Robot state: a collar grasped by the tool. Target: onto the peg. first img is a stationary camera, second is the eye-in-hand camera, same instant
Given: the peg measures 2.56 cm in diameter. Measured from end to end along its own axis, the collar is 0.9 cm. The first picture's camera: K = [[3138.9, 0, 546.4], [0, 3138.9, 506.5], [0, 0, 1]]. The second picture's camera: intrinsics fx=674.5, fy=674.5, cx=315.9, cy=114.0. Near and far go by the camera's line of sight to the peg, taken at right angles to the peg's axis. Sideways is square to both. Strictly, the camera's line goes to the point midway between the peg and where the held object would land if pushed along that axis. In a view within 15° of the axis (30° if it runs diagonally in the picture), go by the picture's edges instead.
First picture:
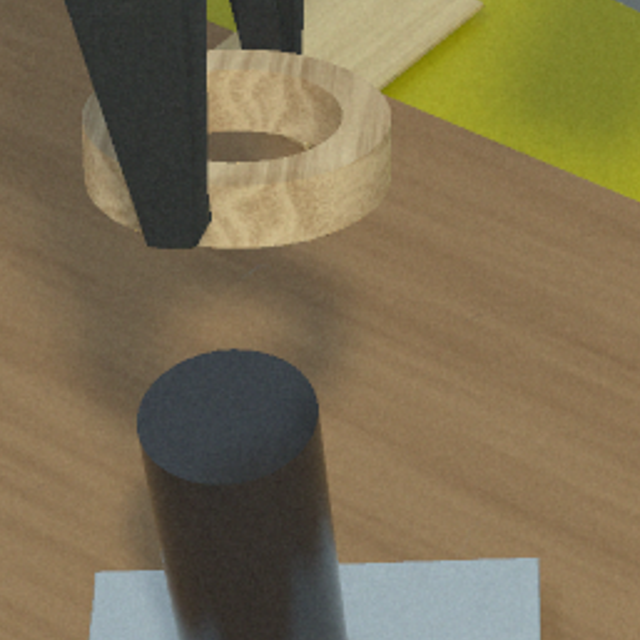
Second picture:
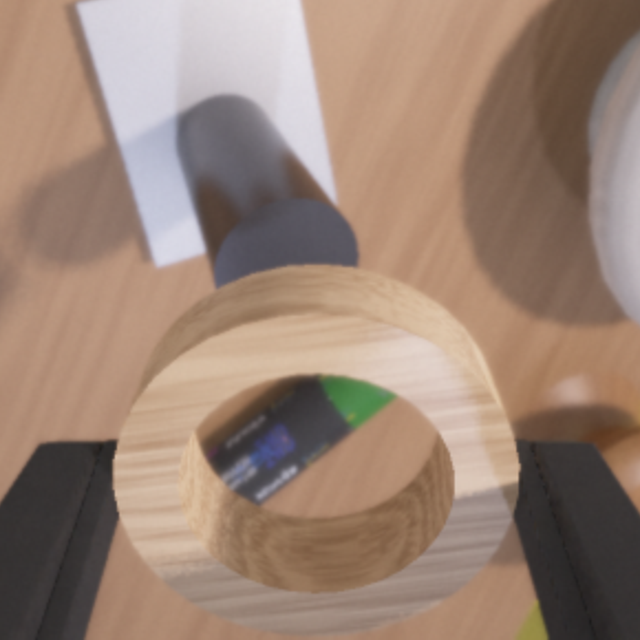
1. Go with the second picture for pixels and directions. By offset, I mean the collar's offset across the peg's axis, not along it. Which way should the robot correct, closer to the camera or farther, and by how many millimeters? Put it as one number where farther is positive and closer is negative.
+6.4 mm
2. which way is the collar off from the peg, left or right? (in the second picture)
left
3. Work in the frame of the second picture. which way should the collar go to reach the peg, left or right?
right
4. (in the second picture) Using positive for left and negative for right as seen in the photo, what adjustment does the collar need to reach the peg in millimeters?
-5.3 mm
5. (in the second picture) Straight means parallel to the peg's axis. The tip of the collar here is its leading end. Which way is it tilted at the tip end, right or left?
right
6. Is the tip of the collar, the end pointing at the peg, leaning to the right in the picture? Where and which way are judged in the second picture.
Yes
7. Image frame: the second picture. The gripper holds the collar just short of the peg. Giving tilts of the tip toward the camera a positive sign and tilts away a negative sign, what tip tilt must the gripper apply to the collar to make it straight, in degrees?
+7°
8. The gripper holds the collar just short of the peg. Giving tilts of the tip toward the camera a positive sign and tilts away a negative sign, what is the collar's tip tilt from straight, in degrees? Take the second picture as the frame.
-7°
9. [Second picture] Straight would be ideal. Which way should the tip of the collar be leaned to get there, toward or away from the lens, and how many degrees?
Toward the lens, 7°
